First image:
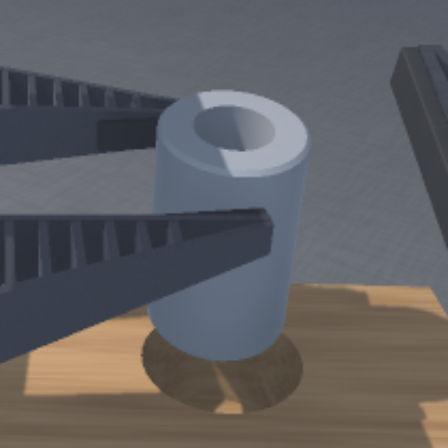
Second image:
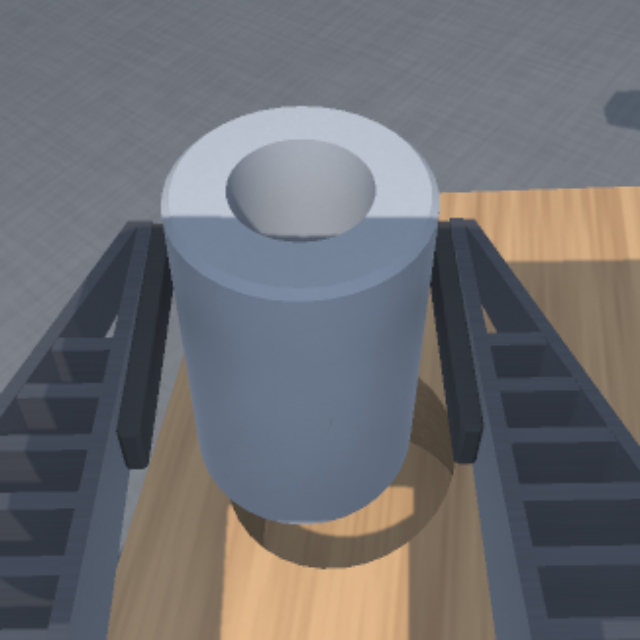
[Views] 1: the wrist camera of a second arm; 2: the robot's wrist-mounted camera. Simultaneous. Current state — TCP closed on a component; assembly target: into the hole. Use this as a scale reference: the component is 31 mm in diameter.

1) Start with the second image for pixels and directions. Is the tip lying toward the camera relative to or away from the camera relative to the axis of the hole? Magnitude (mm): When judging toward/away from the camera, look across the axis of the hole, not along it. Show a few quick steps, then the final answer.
The second image: tip at (304,422), hole at (339,452)
The first image: tip at (215,305), hole at (221,357)
Let g be the gap along the axis, d the offset away from the second image's camera, and s the offset to the right in the second image
s ≈ -3.3 mm
In the second image it looks 5.6 mm out along the axis: 0.53 g + 0.85 d + 0.02 s = 5.6
In the first image it looks 10.5 mm out along the axis: 0.81 g + 0.32 d - 0.49 s = 10.5
Solving: g = 11.1 mm, d = -0.2 mm
Answer: 0.2 mm toward

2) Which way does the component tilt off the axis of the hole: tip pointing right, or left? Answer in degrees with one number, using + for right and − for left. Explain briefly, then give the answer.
Tip at (304,422)
30 mm back along its center line: (302,289)
If it were straight, that would be at (255,291)
The difference has a component of 44.8 px right
At about 8.08 px/mm, that's 44.8 / 8.08 = 5.5 mm
Its tail end leans asin(5.5 / 30) = 11° that way, so its tip points left
Answer: -11

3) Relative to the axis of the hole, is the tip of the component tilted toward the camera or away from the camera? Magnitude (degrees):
4° away
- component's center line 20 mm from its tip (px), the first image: (222,235)
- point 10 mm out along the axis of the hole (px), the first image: (223,317)
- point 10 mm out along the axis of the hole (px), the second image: (327,417)
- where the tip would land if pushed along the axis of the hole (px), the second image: (319,461)
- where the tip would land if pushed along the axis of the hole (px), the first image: (213,348)
